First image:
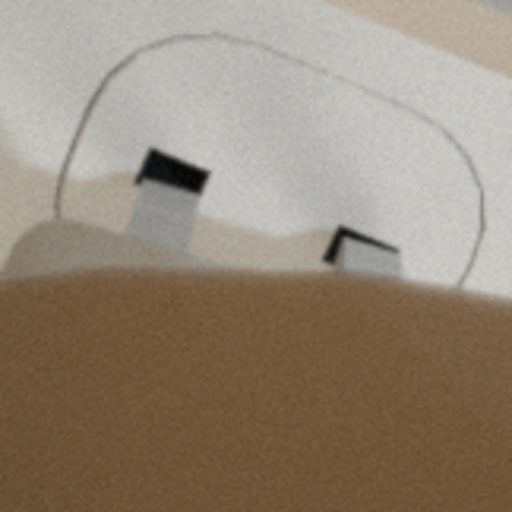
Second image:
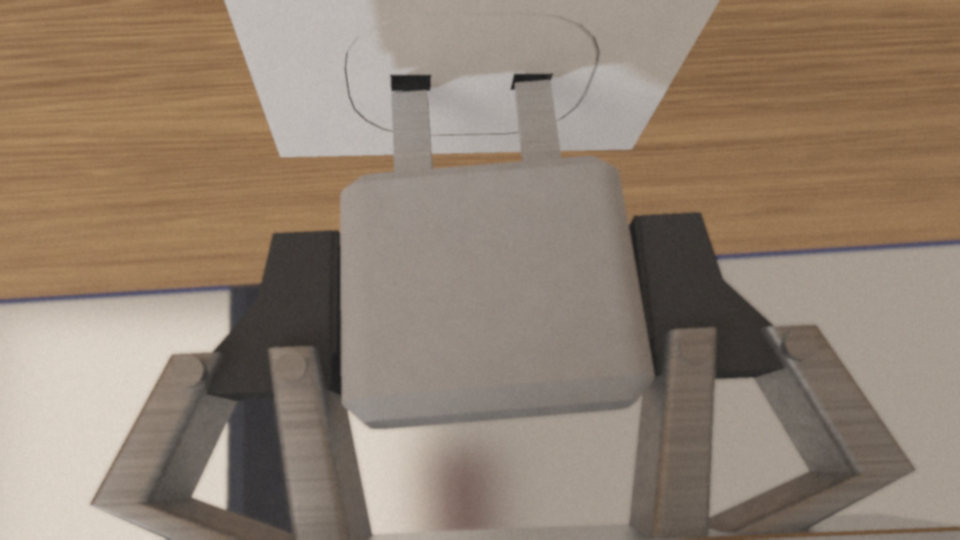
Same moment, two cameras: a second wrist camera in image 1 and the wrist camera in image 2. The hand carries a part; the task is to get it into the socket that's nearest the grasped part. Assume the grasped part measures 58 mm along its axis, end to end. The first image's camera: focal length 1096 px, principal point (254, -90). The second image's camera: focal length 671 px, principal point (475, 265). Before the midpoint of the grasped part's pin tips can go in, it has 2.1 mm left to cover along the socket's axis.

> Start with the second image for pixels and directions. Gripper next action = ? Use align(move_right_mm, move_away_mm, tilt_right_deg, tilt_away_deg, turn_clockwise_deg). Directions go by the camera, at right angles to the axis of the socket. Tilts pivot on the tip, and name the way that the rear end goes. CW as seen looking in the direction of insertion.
align(0.2, 0.3, 0, 0, 7)
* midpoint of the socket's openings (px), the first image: (266, 216)
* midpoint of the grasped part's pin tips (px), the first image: (267, 230)
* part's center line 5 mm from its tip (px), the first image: (264, 256)
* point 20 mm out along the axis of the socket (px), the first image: (254, 332)
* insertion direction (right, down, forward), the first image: [0.07, -0.25, 0.97]
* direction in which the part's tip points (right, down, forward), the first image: [0.07, -0.25, 0.97]
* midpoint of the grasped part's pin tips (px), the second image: (471, 91)
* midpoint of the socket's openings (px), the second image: (471, 82)
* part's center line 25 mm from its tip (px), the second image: (482, 217)
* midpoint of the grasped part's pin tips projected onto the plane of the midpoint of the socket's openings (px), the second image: (470, 81)
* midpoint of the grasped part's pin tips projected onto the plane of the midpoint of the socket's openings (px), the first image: (268, 219)
